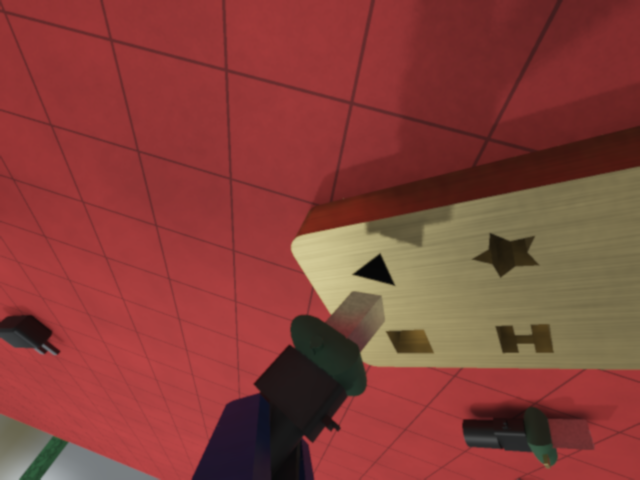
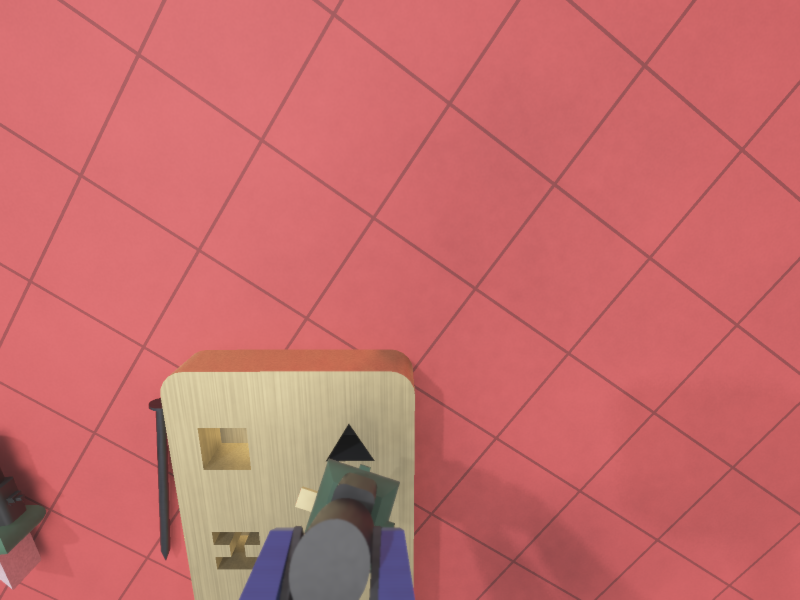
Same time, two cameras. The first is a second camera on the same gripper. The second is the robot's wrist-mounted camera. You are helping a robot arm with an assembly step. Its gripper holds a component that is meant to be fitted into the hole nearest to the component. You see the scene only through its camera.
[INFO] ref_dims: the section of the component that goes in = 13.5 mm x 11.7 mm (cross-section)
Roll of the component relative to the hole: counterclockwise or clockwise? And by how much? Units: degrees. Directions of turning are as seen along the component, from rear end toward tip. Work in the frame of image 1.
Clockwise, 18°

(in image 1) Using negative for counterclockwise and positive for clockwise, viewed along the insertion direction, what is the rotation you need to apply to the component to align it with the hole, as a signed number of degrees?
-18°

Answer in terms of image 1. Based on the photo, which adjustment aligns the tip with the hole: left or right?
Left

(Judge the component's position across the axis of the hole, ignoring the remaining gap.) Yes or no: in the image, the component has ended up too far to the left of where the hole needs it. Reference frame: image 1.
No

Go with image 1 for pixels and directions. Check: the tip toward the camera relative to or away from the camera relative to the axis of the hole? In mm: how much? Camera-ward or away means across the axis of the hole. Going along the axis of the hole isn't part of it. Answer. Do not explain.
Toward, 5.3 mm

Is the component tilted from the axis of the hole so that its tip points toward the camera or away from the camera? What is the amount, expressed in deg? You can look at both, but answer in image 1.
Toward, 14°

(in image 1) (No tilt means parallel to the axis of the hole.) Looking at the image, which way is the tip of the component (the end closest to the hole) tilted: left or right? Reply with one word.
right
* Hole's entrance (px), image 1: [375, 271]
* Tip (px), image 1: [373, 301]
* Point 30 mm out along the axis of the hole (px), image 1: [357, 345]
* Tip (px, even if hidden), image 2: [357, 495]
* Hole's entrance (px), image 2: [349, 448]
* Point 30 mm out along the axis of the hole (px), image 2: [337, 516]
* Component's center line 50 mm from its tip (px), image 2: [334, 556]
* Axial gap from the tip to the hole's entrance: 17.5 mm
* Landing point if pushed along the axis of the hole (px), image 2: [362, 459]
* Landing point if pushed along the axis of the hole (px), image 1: [382, 261]

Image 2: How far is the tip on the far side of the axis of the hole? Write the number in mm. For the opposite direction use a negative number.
3.2

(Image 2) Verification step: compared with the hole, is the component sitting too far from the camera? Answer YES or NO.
YES
